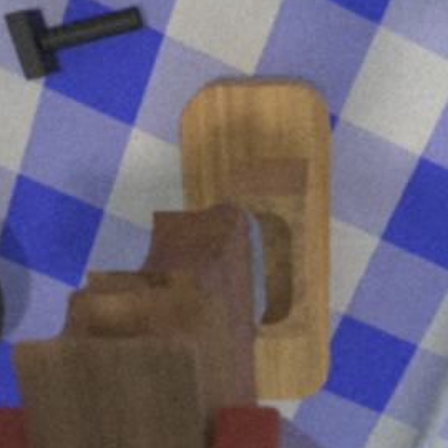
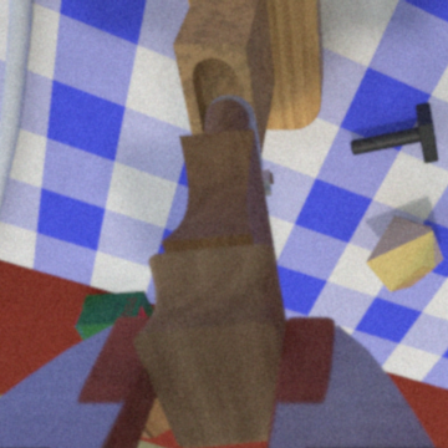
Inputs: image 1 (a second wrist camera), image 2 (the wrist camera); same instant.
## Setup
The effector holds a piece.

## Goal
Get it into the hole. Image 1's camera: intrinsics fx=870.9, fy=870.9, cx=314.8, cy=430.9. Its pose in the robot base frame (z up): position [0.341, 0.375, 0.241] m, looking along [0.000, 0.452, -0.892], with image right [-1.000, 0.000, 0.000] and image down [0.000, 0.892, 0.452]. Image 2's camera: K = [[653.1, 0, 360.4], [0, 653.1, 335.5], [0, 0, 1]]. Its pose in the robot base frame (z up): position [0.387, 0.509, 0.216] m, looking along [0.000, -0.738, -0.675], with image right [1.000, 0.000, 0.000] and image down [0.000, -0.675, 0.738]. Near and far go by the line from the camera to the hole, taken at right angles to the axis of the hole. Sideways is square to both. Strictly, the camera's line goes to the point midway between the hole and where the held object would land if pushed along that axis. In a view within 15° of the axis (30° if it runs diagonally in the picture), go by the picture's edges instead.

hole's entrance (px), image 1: (265, 270)
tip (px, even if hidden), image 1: (237, 267)
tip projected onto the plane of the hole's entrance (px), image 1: (241, 254)
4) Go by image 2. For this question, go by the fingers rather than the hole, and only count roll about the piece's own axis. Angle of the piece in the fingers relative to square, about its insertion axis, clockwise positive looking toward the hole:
-2°
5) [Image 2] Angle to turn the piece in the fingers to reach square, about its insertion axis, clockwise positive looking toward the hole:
+2°
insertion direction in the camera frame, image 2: [0.00, -0.74, 0.68]
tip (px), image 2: (236, 139)
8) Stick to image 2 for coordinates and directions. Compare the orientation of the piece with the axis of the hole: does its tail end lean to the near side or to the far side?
near side
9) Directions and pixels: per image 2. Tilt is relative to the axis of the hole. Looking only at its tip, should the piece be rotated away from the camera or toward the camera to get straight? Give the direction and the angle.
Toward the camera, 3°
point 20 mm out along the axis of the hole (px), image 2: (207, 149)
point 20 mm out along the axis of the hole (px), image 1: (260, 300)
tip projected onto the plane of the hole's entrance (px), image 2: (241, 118)
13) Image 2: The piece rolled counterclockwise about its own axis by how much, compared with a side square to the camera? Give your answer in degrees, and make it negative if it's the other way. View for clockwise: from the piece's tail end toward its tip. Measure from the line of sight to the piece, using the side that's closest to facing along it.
+13
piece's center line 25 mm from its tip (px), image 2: (233, 199)
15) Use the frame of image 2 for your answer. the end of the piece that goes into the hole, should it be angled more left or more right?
right
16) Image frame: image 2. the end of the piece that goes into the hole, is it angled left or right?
left
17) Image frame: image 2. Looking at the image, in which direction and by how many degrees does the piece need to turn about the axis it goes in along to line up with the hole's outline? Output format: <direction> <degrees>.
clockwise 2
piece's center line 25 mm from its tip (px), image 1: (211, 310)
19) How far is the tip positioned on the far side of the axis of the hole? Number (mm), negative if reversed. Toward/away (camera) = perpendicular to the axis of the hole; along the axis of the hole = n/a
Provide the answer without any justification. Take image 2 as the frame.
+1.3
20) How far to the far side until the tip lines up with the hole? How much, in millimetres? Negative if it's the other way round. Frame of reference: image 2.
-1.3
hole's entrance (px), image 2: (219, 106)
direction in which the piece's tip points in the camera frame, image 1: [0.10, -0.46, 0.88]
